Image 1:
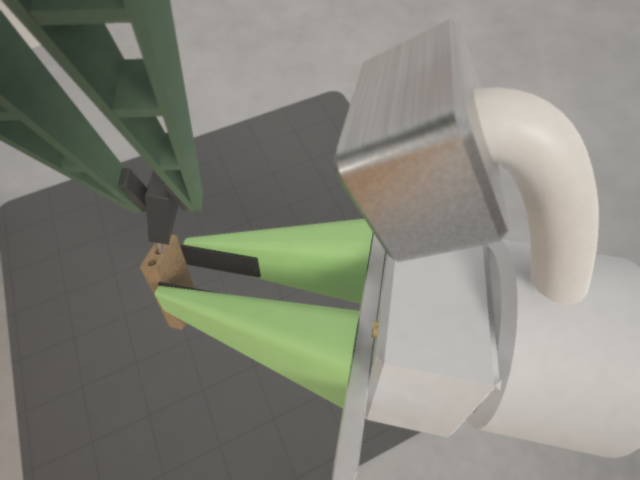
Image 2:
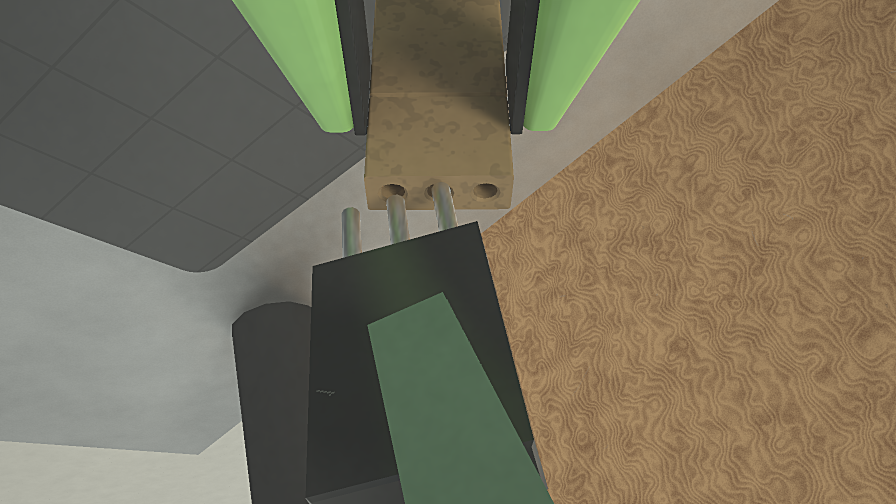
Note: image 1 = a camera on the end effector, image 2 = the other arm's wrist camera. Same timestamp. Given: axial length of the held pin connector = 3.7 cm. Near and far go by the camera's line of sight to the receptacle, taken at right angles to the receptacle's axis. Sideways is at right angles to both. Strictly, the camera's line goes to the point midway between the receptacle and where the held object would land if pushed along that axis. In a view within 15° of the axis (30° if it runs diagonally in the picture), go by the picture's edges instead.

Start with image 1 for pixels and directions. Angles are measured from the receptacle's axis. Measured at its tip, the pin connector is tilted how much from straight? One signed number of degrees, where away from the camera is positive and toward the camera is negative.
+16°
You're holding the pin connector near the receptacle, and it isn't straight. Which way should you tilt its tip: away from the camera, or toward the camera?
toward
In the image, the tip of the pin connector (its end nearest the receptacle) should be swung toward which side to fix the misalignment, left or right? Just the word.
right
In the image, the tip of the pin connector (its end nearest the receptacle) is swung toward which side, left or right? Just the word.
left
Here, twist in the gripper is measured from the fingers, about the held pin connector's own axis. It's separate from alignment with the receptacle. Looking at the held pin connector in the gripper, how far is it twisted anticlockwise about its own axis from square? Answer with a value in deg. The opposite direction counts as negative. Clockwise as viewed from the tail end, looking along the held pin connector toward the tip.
-1
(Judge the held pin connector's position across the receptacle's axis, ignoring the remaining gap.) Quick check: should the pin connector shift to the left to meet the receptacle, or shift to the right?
It should shift to the left.
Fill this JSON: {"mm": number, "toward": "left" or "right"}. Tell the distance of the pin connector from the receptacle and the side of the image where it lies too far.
{"mm": 3.3, "toward": "right"}
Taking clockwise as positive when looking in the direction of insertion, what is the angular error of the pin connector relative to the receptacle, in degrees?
-13°
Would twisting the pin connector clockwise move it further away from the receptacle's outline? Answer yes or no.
No
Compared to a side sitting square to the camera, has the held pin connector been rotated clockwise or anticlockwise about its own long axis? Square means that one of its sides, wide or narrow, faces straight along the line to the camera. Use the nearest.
Clockwise
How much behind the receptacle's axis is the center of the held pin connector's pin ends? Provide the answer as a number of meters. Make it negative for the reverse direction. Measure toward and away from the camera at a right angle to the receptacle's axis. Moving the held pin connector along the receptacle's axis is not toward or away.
0.0034
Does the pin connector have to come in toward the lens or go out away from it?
in
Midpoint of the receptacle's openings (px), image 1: (158, 250)
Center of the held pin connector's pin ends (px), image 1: (164, 238)
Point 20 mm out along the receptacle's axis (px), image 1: (141, 210)
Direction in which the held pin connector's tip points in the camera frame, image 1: [-0.32, 0.48, 0.82]
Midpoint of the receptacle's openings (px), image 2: (439, 193)
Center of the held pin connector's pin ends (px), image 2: (395, 202)
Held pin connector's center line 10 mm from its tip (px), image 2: (402, 259)
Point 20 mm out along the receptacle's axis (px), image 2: (440, 358)
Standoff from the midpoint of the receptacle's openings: 0.0013 m
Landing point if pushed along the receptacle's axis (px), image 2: (395, 192)
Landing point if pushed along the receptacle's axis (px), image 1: (165, 240)
